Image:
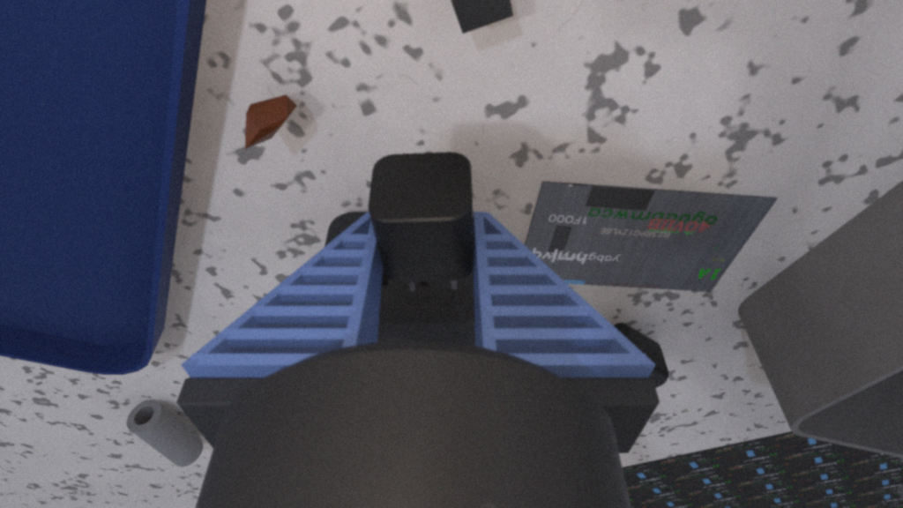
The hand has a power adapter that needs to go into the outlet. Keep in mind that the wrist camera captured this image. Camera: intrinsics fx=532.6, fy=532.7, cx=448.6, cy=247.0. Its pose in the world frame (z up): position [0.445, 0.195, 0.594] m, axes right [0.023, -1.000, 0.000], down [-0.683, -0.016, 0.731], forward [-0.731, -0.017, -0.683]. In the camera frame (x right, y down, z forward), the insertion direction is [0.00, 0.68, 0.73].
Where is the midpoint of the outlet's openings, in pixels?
x=404, y=276
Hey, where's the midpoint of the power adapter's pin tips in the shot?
x=433, y=282
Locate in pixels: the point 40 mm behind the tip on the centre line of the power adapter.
x=422, y=193
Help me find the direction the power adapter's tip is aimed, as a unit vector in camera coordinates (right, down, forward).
[0.05, 0.61, 0.79]
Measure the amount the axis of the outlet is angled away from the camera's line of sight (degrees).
40.1°
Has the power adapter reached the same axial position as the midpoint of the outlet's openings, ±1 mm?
no
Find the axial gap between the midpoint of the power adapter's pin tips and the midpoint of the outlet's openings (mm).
5.3 mm
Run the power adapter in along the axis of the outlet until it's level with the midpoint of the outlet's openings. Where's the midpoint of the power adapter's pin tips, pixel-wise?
x=434, y=293
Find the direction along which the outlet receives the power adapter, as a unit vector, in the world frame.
[-1.00, -0.02, 0.00]
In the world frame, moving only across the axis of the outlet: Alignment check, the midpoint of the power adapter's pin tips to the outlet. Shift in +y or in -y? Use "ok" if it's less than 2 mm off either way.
+y
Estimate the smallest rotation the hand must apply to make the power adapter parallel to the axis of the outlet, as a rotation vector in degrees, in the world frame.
[0, 6, -3]
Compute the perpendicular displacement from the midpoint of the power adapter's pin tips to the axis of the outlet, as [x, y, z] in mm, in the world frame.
[-0.2, 9.6, -6.7]
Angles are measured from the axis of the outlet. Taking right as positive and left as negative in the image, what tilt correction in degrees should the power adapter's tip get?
-3.4°
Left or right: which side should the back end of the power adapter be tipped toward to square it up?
Right
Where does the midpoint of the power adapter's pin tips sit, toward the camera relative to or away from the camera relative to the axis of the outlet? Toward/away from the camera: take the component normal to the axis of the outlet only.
toward
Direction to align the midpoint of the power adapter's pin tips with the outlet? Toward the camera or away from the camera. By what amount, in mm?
away, 7.5 mm
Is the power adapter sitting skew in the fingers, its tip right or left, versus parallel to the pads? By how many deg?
right, 2.9°
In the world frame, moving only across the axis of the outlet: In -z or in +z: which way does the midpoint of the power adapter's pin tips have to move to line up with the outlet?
-z
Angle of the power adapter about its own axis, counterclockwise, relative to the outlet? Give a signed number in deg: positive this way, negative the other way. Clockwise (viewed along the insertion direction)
0.0
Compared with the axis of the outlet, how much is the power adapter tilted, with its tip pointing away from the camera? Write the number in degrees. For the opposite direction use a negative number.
5.3
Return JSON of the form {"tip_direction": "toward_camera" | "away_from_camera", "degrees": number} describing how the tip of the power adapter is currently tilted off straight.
{"tip_direction": "away_from_camera", "degrees": 5.3}
